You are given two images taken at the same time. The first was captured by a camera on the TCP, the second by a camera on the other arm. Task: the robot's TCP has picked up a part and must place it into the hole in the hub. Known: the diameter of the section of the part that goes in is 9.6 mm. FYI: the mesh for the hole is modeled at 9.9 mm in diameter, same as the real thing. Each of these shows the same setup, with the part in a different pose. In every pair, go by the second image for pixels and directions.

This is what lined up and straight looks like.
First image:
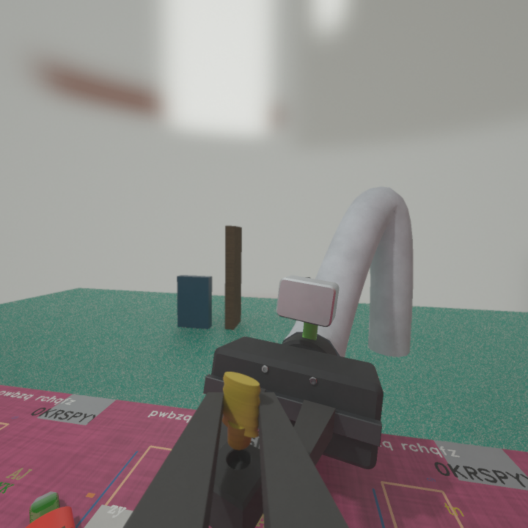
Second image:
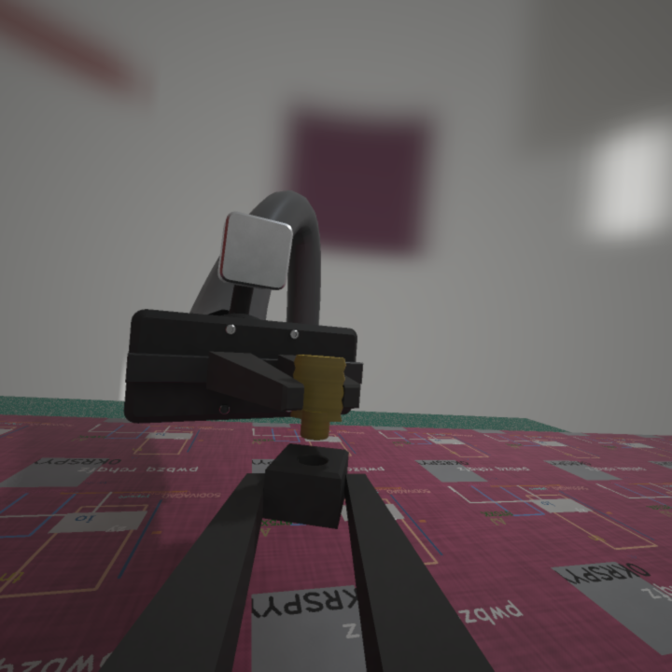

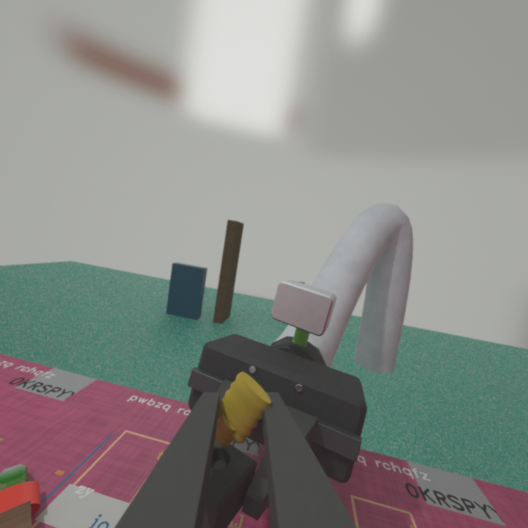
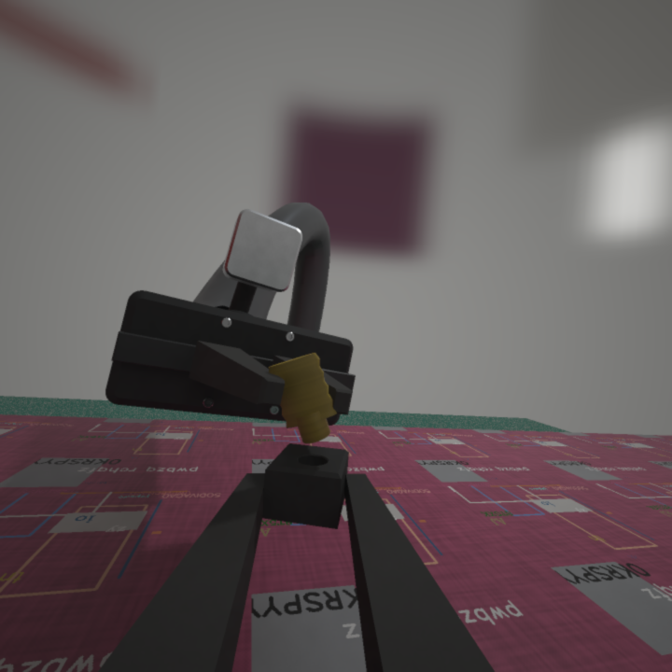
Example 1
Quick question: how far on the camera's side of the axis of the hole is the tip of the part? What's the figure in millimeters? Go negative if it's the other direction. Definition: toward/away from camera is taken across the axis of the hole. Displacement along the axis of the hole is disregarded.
2.2

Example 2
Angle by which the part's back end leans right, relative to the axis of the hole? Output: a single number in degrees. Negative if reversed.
-21.9

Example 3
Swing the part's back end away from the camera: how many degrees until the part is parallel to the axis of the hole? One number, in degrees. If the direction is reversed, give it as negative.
1.8
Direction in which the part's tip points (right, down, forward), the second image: [0.30, 0.95, 0.03]

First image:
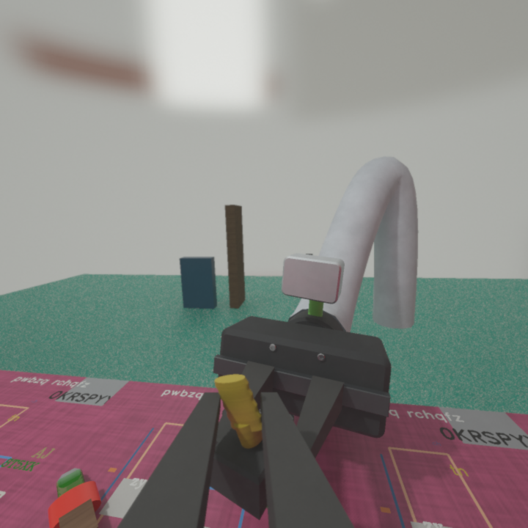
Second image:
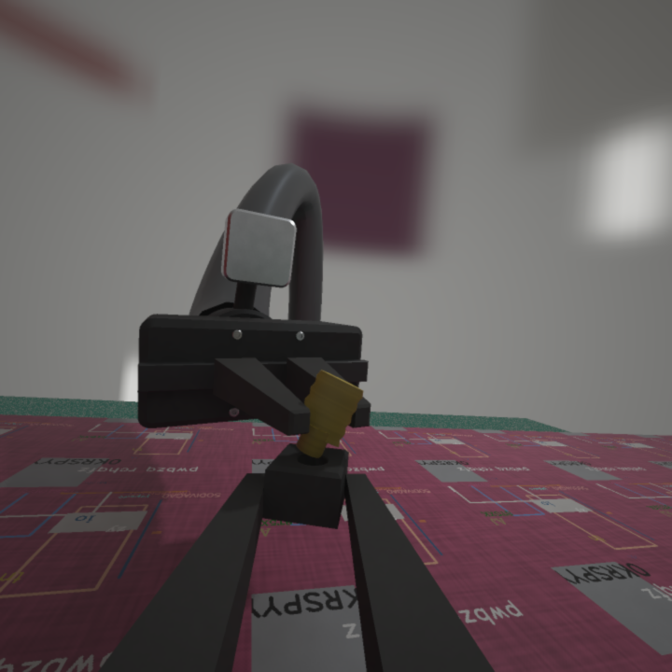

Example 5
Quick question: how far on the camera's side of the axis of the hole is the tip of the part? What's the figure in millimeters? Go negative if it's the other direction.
-3.3

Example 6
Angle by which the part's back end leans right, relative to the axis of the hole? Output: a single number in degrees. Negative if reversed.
21.7

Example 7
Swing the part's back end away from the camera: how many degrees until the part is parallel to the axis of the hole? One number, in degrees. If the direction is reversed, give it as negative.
-0.2
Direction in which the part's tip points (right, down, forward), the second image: [-0.43, 0.90, -0.04]

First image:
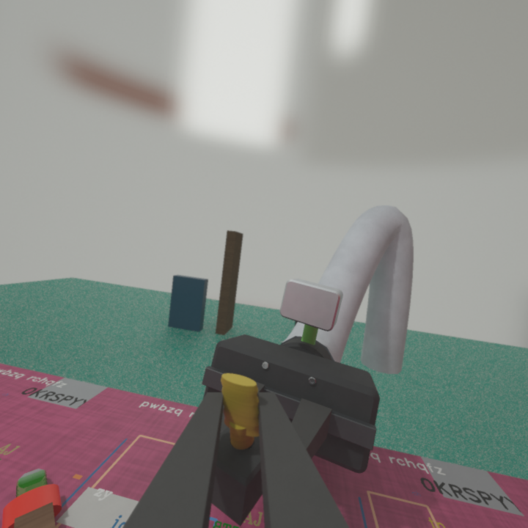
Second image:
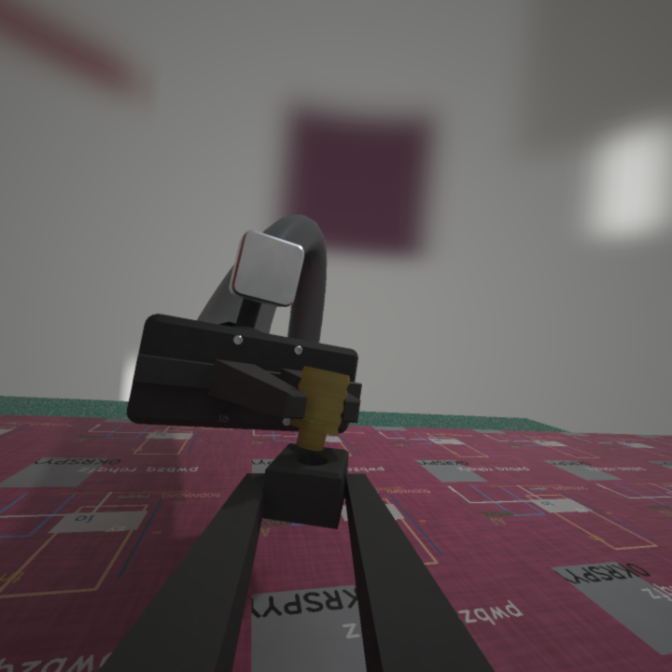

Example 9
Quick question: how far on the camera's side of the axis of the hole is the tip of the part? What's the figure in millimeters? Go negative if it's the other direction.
-3.3

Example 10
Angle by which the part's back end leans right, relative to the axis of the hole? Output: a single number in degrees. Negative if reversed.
8.8

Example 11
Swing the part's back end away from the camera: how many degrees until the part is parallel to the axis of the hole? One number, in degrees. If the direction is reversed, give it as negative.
-7.6
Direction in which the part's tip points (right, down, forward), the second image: [-0.22, 0.96, -0.15]

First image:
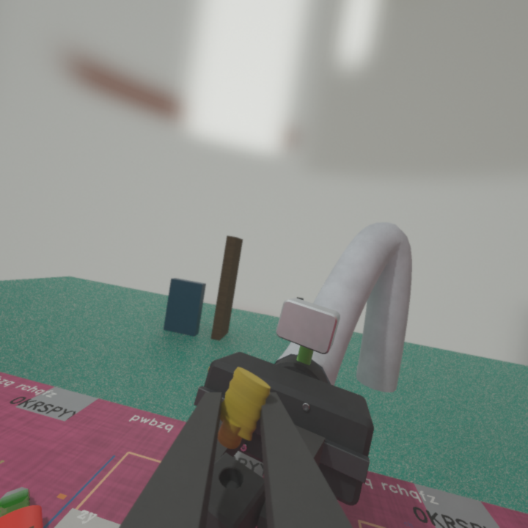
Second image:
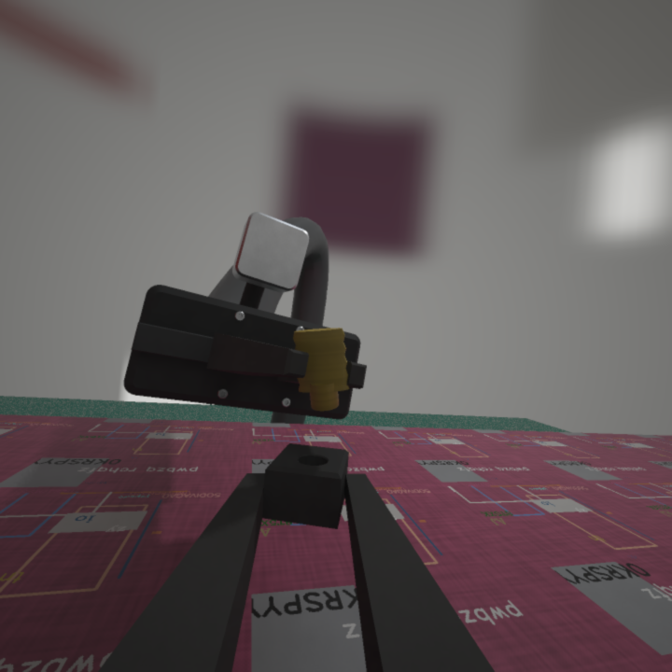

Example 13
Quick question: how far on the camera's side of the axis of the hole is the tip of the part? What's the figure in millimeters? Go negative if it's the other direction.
-3.8

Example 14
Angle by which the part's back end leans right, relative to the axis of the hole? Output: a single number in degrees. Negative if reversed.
-9.2

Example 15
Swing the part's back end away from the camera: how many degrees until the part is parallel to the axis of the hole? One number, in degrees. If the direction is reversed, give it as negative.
8.7
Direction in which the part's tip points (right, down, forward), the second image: [0.08, 0.99, 0.14]

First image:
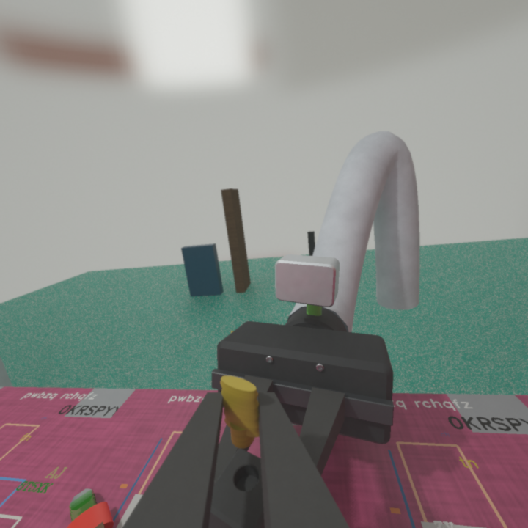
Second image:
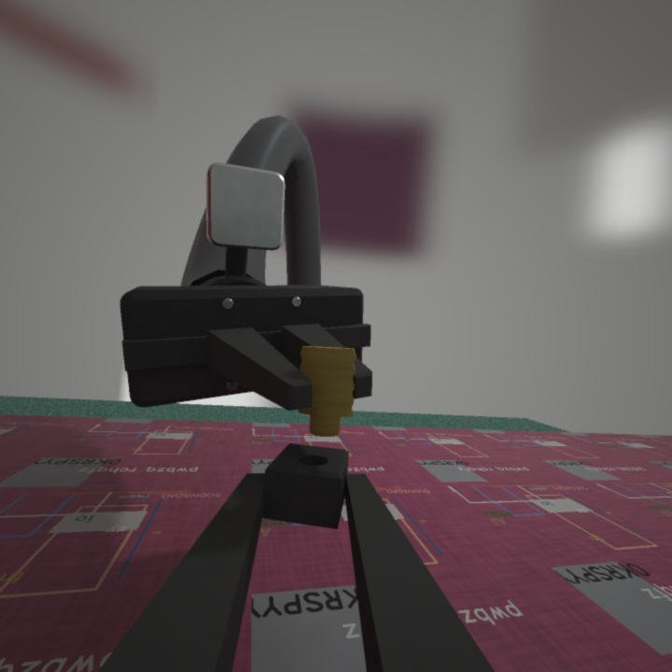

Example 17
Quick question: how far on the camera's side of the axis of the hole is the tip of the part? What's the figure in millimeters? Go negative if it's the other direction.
6.6

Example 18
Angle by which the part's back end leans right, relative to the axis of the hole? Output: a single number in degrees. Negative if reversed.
-1.7

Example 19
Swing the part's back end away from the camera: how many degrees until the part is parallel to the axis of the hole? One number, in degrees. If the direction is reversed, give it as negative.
1.5
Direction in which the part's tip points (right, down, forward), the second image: [-0.04, 1.00, 0.01]
